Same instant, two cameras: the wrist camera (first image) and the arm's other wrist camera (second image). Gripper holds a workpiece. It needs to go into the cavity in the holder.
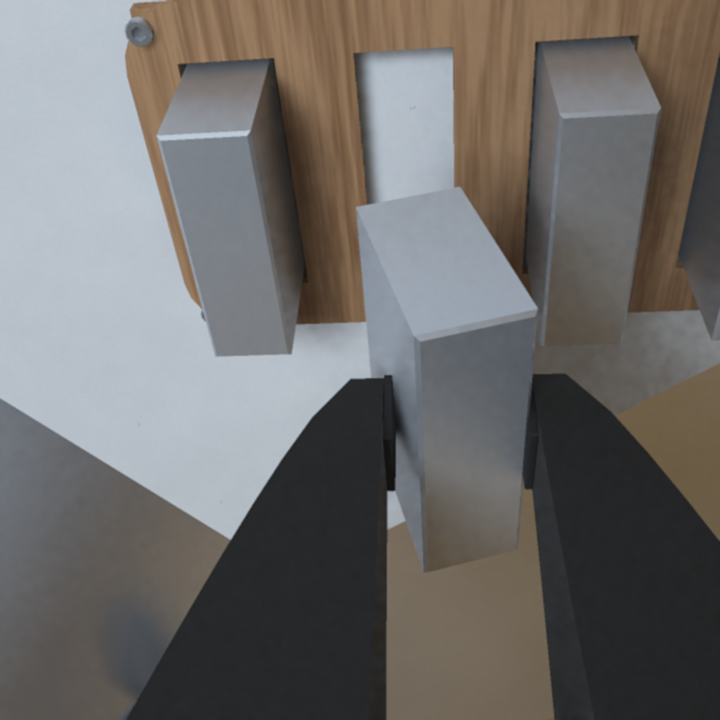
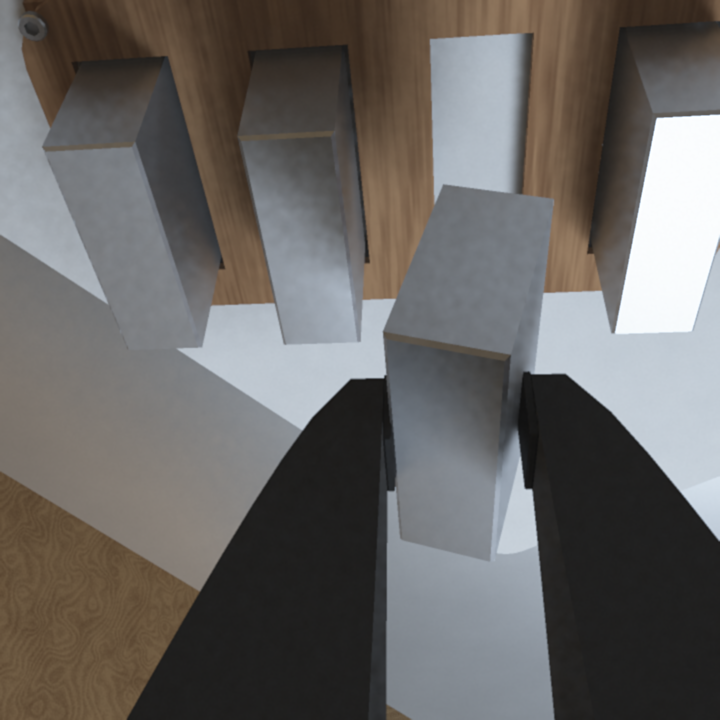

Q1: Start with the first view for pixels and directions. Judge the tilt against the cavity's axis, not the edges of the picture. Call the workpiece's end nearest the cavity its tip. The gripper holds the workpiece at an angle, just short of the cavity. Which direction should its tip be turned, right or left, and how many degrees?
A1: Right, 16.0 degrees
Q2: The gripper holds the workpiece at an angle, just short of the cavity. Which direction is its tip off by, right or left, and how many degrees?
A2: Left, 16.0 degrees
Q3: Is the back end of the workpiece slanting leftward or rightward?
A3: It slants rightward.
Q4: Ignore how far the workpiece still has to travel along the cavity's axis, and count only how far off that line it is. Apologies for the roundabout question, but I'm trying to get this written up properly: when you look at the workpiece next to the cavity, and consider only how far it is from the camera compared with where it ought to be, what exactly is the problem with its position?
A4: It's too far from the camera
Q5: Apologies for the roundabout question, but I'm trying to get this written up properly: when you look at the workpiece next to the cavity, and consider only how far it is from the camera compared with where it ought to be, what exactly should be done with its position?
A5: Move it closer to the camera
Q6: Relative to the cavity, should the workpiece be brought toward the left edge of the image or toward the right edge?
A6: It should be brought toward the left edge.
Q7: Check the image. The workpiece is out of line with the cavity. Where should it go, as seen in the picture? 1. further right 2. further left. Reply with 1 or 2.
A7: 2
